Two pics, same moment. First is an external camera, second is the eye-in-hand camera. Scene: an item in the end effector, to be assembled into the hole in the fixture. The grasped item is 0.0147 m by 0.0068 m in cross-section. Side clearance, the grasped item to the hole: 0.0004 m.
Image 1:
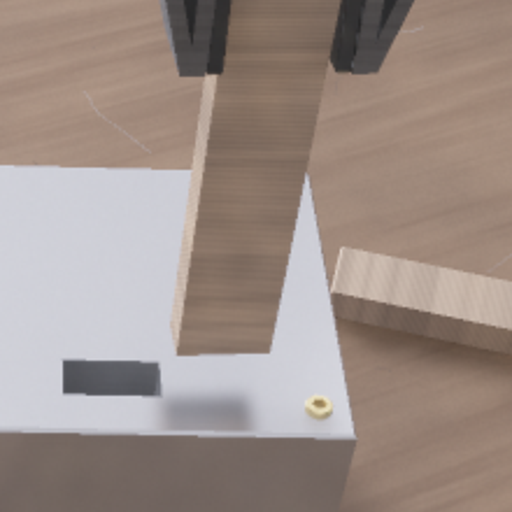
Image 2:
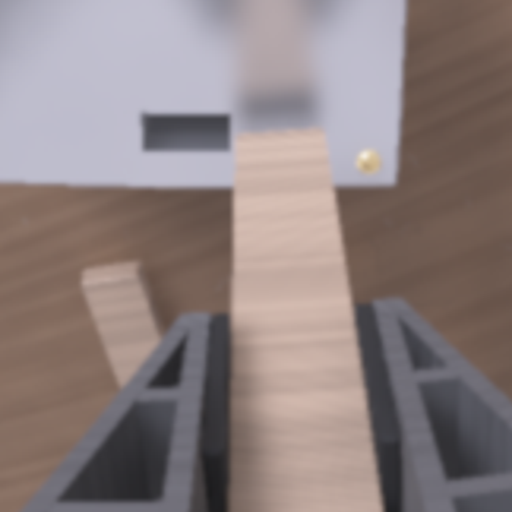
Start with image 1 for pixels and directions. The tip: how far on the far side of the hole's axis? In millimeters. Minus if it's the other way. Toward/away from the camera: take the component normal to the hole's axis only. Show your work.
Image 1: tip at (219, 341), hole at (111, 377)
Image 2: tip at (280, 147), hole at (186, 132)
Let g be the gap along the axis, d the offset away from image 1's camera, and s the offset to the right in image 1
s ≈ 15.8 mm
In image 1 it looks 7.5 mm out along the axis: 0.7 g + 0.72 d - 0.03 s = 7.5
In image 2 it looks 0.8 mm out along the axis: 0.46 g - 0.89 d + 0.04 s = 0.8
Solving: g = 7.6 mm, d = 3.7 mm
So: +3.7
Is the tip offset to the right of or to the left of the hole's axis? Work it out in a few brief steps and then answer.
Tip at (219, 341), hole at (111, 377)
Gap along the axis ≈ 7.6 mm
Pushed straight in, it lands at (213, 375)
Its miss has a component of 100.3 px to the right
Scale that way ≈ 6.35 px/mm
Offset = 100.3 / 6.35 = 15.8 mm
So: Right
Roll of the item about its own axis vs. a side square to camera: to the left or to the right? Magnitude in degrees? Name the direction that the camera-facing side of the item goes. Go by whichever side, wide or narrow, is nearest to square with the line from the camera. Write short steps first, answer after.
Across its tip, its midline runs from (175, 342) to (262, 339)
Square to the camera, that would run from (175, 334) to (263, 348)
So it's rolled about 16° to the right
So: 16 degrees right
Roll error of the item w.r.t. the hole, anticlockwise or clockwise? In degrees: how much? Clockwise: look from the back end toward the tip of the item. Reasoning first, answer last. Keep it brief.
Across its tip, its midline runs from (175, 342) to (262, 339)
Matched to the hole, that would run from (175, 340) to (263, 342)
So it's rolled about 4° anticlockwise
So: 4 degrees anticlockwise
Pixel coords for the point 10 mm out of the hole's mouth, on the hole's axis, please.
(116, 332)
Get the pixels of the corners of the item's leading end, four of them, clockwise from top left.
(173, 329), (259, 326), (266, 353), (178, 356)
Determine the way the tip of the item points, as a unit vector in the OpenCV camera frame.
[-0.04, 0.68, 0.74]
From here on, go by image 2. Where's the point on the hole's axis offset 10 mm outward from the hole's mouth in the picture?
(183, 159)
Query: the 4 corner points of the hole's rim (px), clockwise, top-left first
(140, 112), (230, 113), (230, 152), (142, 151)
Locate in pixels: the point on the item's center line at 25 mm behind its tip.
(286, 226)
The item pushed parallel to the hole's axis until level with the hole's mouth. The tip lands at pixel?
(279, 127)
